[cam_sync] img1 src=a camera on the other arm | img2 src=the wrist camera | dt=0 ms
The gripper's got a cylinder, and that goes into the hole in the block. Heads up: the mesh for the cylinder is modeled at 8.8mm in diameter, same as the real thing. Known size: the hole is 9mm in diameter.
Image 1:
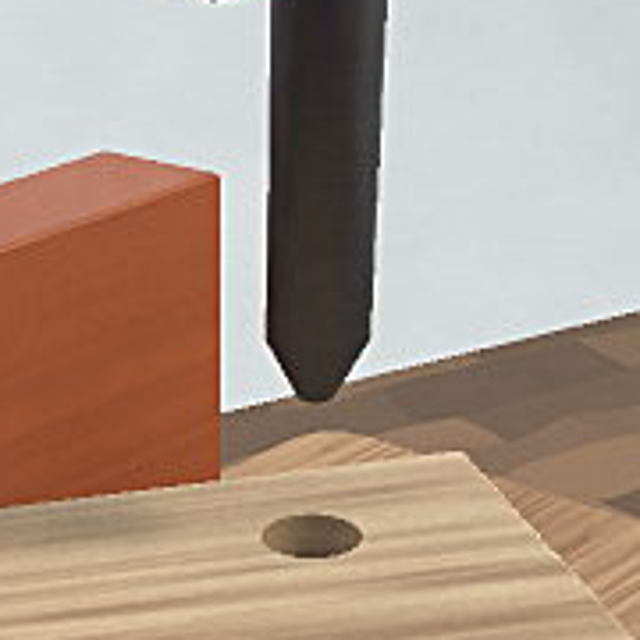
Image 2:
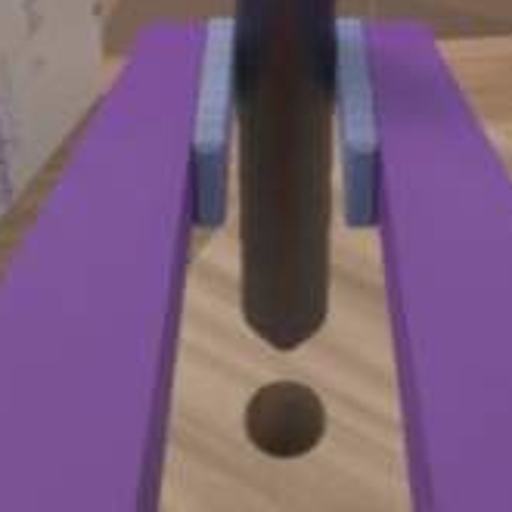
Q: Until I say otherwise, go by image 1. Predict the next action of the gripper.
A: It's lined up and straight, so slide it straight in.
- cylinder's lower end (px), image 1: [315, 396]
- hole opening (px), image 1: [311, 535]
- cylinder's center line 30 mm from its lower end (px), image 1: [327, 27]
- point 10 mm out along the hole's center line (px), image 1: [314, 432]
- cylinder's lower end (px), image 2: [285, 338]
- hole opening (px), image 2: [285, 418]
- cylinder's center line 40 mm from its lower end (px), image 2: [285, 42]
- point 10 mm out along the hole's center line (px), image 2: [285, 359]
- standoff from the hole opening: 13.3 mm
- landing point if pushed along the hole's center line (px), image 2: [285, 418]
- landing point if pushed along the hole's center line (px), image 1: [311, 536]
